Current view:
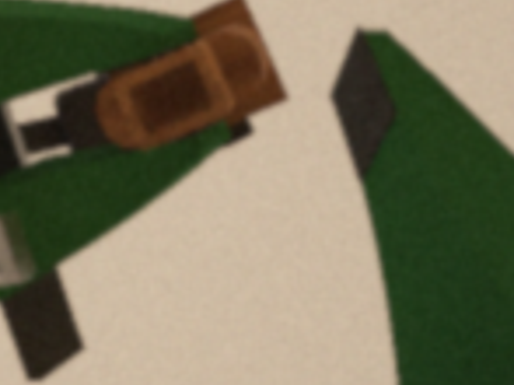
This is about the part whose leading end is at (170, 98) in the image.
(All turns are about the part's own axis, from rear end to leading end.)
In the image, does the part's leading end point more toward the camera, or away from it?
Toward
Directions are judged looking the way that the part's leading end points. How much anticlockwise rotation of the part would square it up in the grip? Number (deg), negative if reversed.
+6
